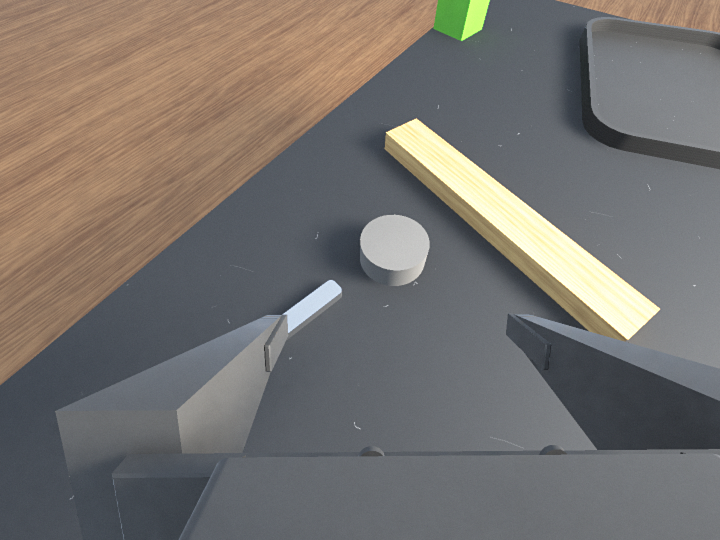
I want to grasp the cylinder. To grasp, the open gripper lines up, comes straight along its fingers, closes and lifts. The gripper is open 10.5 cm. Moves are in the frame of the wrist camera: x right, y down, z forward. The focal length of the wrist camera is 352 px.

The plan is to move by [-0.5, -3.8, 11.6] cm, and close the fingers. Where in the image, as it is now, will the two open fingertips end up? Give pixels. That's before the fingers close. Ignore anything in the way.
[311, 255] and [441, 254]

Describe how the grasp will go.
It's held firmly, and lifts cleanly.
